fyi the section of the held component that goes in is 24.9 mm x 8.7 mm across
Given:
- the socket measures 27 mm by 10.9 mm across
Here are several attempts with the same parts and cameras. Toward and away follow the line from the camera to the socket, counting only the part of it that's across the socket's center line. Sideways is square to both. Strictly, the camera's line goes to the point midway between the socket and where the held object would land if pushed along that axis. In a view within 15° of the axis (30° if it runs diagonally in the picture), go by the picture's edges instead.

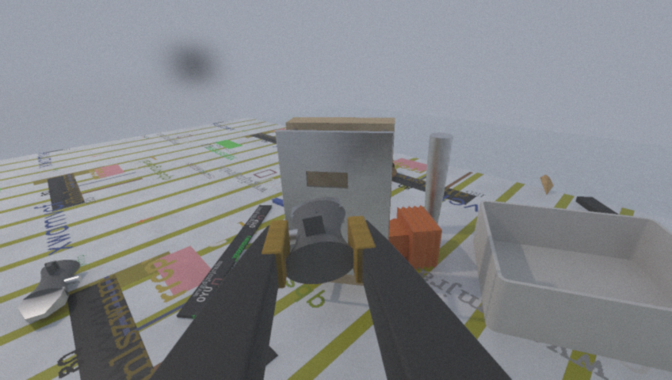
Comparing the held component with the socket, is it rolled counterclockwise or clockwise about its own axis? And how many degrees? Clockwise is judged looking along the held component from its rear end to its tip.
9° counterclockwise
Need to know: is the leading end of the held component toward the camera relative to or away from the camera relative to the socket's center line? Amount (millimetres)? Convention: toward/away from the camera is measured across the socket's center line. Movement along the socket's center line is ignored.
2 mm away
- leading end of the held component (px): [317, 201]
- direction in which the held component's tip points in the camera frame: [-0.07, -0.32, 0.94]

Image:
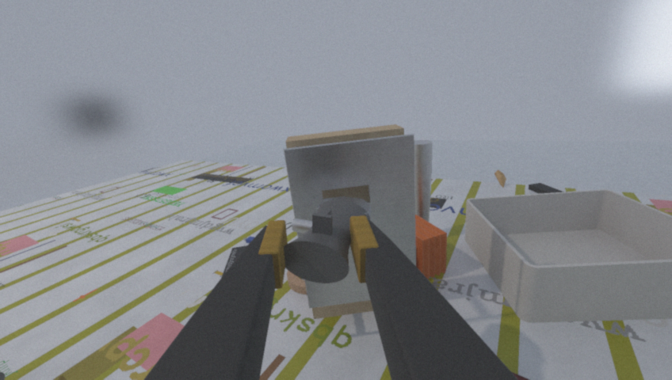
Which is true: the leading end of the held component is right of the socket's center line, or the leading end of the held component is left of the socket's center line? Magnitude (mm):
3 mm right
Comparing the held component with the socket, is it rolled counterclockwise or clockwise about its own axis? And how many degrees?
7° clockwise
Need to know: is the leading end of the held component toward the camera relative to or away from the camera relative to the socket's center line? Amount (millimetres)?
1 mm away
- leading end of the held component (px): [352, 200]
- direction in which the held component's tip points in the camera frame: [0.29, -0.33, 0.90]

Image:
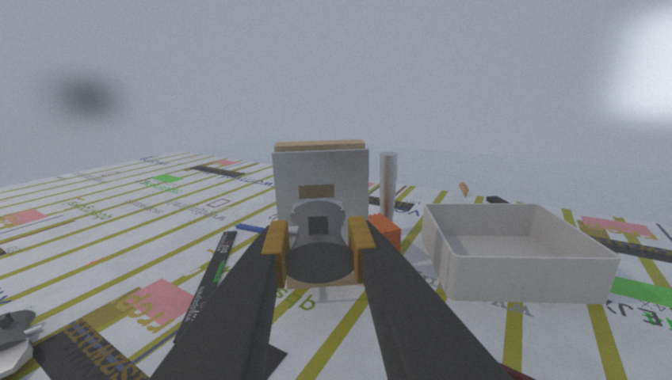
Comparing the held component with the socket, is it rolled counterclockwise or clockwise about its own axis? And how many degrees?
0°
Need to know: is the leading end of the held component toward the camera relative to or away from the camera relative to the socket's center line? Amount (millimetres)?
15 mm toward
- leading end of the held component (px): [317, 201]
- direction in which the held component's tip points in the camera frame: [-0.07, -0.32, 0.94]
